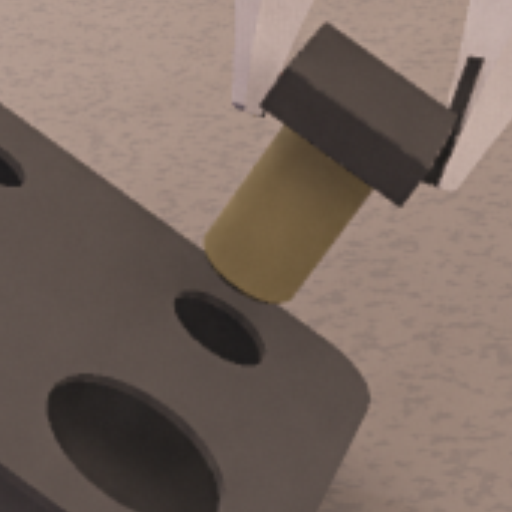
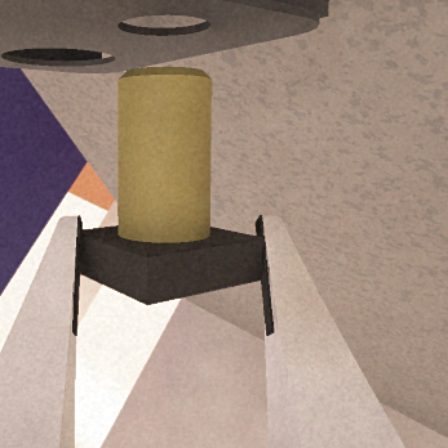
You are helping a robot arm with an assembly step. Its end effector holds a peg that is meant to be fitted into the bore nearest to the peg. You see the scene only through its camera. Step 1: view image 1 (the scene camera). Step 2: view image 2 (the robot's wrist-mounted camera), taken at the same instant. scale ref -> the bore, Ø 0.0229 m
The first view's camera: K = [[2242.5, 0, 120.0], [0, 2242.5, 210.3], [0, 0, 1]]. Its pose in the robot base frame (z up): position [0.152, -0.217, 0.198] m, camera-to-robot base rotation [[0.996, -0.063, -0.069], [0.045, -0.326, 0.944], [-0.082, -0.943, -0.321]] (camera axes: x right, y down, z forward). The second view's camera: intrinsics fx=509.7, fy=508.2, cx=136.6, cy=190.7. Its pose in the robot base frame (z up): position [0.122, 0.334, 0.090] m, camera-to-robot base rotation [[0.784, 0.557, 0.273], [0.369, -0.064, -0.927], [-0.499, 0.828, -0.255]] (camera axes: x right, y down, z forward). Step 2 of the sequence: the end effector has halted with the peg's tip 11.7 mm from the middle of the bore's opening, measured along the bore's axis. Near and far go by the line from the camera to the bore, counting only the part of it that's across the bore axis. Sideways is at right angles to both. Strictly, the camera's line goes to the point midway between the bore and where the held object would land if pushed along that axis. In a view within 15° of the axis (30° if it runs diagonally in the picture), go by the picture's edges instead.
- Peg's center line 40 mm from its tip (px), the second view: [163, 236]
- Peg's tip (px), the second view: [164, 72]
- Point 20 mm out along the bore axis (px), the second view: [163, 108]
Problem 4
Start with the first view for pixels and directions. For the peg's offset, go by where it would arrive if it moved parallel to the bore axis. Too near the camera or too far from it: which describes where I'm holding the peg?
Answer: Too far from it.
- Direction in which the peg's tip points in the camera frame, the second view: [0.00, -0.99, -0.10]
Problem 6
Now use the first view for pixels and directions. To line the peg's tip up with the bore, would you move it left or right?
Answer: Right
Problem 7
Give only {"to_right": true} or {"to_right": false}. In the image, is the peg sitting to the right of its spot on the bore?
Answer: {"to_right": false}
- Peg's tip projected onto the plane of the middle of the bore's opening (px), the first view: [214, 313]
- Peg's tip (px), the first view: [244, 272]
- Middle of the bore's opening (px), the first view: [220, 327]
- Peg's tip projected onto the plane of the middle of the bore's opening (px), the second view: [164, 21]
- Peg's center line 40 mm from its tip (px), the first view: [349, 129]
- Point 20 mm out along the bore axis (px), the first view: [271, 258]
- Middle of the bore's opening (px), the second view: [163, 26]
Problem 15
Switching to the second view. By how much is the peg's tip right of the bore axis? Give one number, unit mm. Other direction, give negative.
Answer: 0
